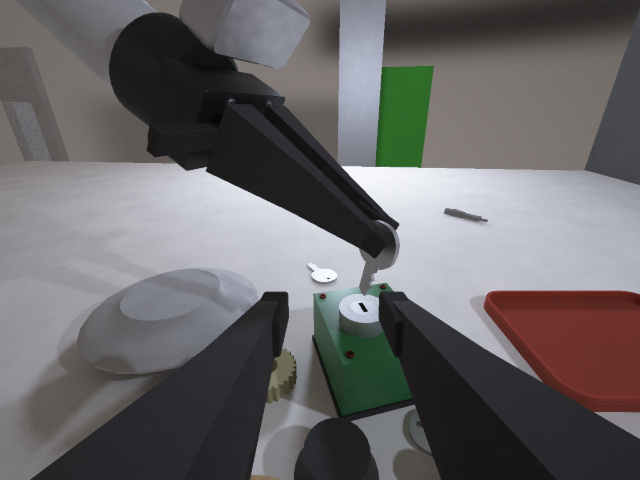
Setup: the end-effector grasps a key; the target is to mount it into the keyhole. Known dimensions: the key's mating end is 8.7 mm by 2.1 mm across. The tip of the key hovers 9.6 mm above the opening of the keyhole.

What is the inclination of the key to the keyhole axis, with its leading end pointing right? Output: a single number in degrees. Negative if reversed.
-10.2
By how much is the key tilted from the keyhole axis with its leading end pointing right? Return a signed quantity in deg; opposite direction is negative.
-10.2
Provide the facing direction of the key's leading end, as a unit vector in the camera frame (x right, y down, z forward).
[-0.17, 0.90, 0.41]
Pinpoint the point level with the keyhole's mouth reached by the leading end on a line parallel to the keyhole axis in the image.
(363, 307)
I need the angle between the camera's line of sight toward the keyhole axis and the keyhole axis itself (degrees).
54.0°
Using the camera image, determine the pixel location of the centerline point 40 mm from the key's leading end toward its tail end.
(381, 232)
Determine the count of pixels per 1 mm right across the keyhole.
1.7
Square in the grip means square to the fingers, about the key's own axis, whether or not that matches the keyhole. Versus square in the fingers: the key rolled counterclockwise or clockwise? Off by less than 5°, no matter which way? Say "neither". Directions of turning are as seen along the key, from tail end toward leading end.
clockwise
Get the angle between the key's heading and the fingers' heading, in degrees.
69.0°
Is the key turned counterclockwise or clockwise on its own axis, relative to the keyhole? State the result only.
counterclockwise
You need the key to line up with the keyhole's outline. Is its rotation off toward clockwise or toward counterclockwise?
It's off toward counterclockwise.
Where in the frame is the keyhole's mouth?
(363, 307)
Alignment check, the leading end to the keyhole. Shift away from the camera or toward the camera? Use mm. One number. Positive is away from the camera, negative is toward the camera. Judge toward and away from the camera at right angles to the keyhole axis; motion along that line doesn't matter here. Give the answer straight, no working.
0.3
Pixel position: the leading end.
(364, 294)
